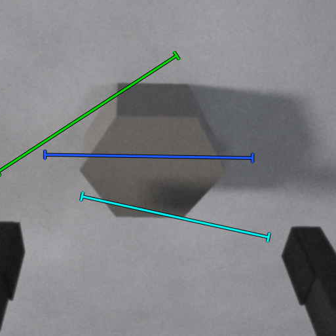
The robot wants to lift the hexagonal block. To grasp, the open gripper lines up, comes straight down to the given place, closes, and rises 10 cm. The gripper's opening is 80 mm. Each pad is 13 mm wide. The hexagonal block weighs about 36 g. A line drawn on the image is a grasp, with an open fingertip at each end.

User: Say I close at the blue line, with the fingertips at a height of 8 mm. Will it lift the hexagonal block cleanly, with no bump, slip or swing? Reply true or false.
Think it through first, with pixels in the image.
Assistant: Open fingertips: (45, 154) and (252, 158)
Way in: clear.
The fingers overlap it by 16 mm from their tips.
Width at the pads: 50 mm
Once gripped, the pads press on it head-on.
Weight: about 36 g
Center of mass: (151, 152), 5 mm horizontally from the middle of where it's gripped
The pads can hold that.
Answer: true
